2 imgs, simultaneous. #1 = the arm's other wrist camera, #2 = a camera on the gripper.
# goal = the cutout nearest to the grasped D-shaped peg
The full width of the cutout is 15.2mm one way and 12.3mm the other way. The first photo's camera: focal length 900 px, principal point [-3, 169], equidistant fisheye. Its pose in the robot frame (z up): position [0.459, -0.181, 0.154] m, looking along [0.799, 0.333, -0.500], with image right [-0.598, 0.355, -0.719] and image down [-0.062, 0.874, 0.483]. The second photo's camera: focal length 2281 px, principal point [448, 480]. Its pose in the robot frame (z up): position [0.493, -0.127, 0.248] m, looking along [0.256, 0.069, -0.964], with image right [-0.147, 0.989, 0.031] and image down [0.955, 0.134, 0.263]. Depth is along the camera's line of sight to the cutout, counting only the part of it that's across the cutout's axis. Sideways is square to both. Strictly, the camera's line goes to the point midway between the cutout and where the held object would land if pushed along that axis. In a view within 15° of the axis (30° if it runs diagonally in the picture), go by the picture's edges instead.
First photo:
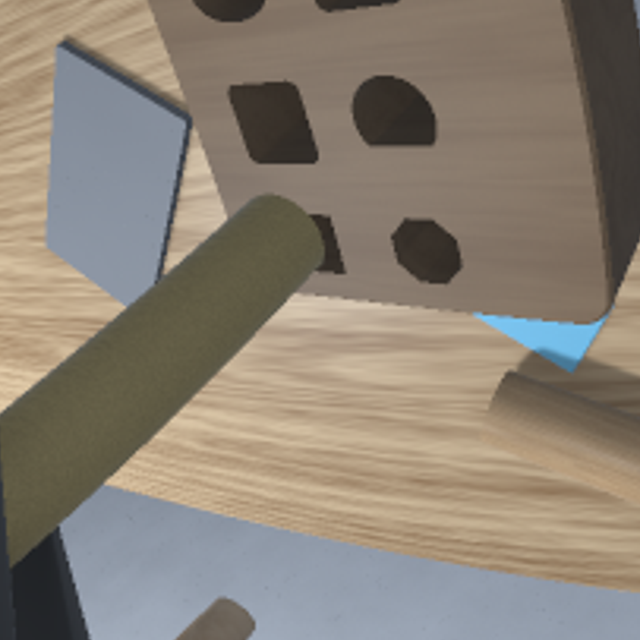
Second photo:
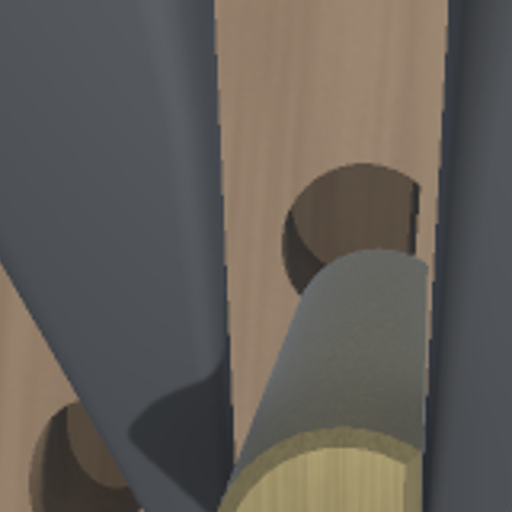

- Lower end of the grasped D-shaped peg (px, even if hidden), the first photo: [284, 235]
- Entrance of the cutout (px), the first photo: [393, 119]
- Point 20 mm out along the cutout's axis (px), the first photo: [333, 183]
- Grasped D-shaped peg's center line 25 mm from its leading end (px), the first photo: [173, 342]
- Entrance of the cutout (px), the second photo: [364, 246]
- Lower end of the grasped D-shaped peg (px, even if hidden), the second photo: [378, 331]
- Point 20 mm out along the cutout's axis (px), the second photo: [363, 285]
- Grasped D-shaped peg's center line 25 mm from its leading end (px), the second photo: [369, 393]
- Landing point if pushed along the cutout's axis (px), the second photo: [377, 262]
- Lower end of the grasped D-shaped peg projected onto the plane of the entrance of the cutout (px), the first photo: [388, 127]
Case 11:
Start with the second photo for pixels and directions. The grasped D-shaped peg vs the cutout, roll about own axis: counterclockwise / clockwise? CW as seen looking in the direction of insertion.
Counterclockwise
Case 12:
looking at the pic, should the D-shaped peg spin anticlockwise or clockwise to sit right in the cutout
clockwise
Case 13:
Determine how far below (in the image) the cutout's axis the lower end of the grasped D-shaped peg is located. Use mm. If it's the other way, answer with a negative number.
2
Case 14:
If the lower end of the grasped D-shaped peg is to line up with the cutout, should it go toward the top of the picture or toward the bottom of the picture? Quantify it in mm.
2 mm up
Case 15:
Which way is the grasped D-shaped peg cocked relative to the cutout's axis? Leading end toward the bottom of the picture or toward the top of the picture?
Down
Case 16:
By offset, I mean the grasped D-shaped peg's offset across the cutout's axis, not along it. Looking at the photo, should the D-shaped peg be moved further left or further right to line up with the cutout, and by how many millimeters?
Further left, 1 mm
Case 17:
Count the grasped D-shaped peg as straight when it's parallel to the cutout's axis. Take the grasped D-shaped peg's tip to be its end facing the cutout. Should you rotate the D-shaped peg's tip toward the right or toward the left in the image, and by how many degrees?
Toward the left, 2°
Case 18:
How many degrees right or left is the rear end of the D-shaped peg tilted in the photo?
2° left.
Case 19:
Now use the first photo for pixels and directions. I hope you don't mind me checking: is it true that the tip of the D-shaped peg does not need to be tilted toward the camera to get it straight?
No
